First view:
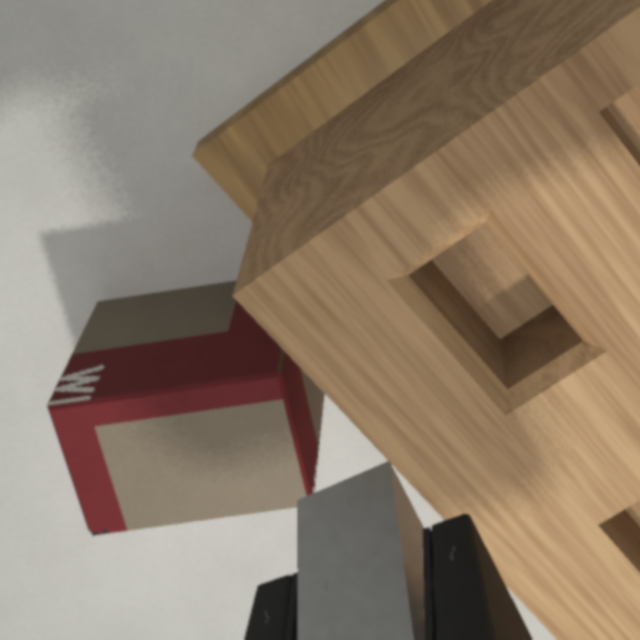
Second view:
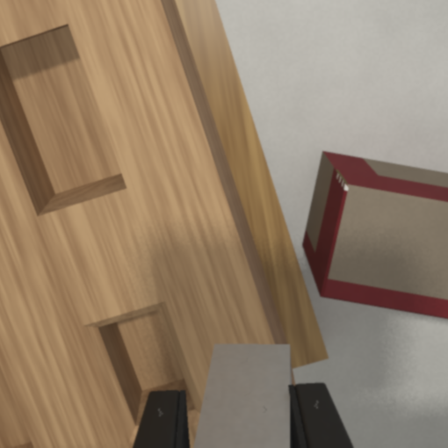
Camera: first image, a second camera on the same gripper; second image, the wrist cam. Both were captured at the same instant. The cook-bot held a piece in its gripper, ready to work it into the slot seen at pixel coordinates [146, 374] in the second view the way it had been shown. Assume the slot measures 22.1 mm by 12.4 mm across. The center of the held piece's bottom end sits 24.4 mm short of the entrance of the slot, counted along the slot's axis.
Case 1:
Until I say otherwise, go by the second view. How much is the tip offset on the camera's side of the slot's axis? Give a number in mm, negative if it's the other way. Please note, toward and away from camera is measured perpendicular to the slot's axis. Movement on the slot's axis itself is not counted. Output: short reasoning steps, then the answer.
The second view: tip at (255, 402), slot at (146, 374)
The first view: tip at (380, 545), slot at (498, 316)
Let g be the gap along the axis, d the offset away from the second view's camera, and s the offset to the right in the second view
s ≈ 18.9 mm
In the second view it looks 1.2 mm out along the axis: 0.51 g + 0.85 d - 0.11 s = 1.2
In the first view it looks 23.6 mm out along the axis: 0.52 g - 0.85 d + 0.11 s = 23.6
Solving: g = 24.1 mm, d = -10.6 mm
Answer: 10.6
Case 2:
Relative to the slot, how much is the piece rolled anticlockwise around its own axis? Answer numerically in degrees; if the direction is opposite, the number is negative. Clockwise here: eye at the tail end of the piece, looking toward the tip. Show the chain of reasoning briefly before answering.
Across its tip, its midline runs from (225, 402) to (286, 402)
Matched to the slot, that would run from (227, 408) to (284, 396)
So it's rolled about 14° clockwise
Answer: -14
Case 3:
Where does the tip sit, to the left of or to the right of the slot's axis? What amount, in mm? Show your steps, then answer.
Tip at (255, 402), slot at (146, 374)
Gap along the axis ≈ 24.4 mm
Pushed straight in, it lands at (248, 328)
Its miss has a component of 99.7 px to the right
Scale that way ≈ 5.29 px/mm
Offset = 99.7 / 5.29 = 18.8 mm
Answer: Right, 18.8 mm
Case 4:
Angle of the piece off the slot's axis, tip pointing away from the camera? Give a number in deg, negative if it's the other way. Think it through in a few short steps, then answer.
Tip at (255, 402)
10 mm back along its center line: (252, 445)
If it were straight, that would be at (259, 443)
The difference has a component of 2.7 px further from the camera
At about 6.42 px/mm, that's 2.7 / 6.42 = 0.4 mm
Its tail end leans asin(0.4 / 10) = 2° that way, so its tip points nearer to the camera
Answer: -2
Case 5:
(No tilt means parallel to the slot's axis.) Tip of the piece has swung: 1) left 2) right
2
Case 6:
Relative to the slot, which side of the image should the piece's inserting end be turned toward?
Left
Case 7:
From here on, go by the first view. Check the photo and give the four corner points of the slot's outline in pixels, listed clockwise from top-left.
(408, 282), (486, 229), (585, 349), (508, 398)
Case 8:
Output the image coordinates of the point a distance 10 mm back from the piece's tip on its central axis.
(387, 606)
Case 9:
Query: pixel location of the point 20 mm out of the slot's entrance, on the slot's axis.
(512, 407)
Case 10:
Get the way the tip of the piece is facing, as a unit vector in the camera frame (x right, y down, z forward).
[-0.09, -0.30, 0.95]
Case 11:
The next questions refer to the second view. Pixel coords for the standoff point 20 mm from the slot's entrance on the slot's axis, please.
(134, 439)
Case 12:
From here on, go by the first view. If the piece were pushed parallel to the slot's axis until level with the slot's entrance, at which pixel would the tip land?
(383, 417)
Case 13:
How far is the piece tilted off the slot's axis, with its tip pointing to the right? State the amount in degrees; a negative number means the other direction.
-5
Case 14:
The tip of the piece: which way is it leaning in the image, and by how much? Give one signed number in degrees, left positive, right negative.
5°
